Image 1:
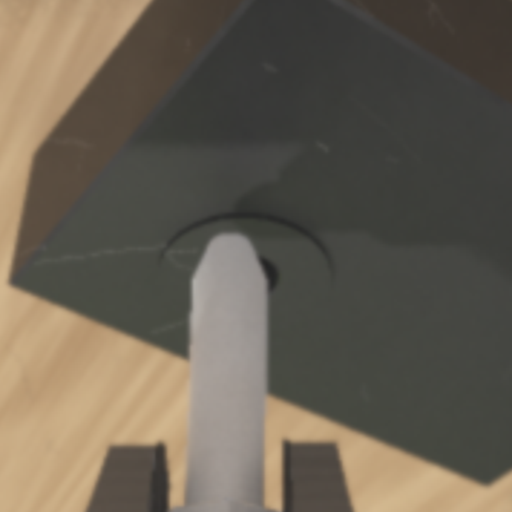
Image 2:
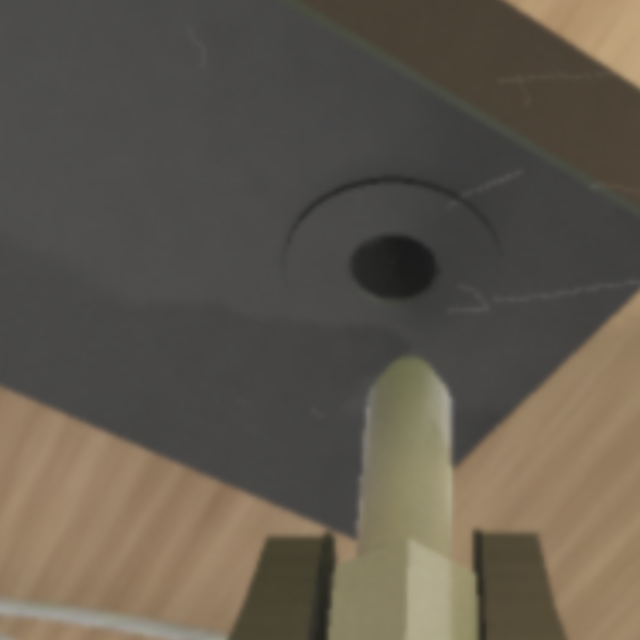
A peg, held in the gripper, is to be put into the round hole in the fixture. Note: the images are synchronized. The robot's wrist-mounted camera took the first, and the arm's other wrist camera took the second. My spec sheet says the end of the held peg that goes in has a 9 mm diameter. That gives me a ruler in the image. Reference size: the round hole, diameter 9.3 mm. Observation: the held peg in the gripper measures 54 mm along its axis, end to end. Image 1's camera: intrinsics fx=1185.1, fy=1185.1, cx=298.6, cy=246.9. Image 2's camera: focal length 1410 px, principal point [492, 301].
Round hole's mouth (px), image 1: [244, 279]
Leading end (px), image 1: [230, 245]
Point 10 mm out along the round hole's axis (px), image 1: [243, 336]
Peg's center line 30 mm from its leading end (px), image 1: [225, 468]
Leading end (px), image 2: [409, 376]
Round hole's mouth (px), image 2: [393, 270]
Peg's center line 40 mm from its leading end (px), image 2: [401, 628]
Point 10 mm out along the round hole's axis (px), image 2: [391, 332]
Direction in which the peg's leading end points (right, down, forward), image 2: [-0.03, -0.50, 0.86]
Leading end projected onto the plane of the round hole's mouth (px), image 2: [410, 348]
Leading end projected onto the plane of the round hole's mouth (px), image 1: [231, 219]

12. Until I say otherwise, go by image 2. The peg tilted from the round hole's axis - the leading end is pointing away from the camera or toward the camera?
Away

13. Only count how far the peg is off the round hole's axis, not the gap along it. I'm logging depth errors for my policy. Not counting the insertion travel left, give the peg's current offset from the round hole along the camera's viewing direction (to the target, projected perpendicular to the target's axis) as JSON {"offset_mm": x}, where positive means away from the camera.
{"offset_mm": 11.5}

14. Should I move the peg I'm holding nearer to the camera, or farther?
I should move it nearer.

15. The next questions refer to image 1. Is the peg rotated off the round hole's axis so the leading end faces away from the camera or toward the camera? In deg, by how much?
Toward, 11°

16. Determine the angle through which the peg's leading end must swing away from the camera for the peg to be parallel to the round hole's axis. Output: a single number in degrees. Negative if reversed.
11

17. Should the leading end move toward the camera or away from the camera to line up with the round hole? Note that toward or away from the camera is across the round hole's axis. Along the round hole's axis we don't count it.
Away
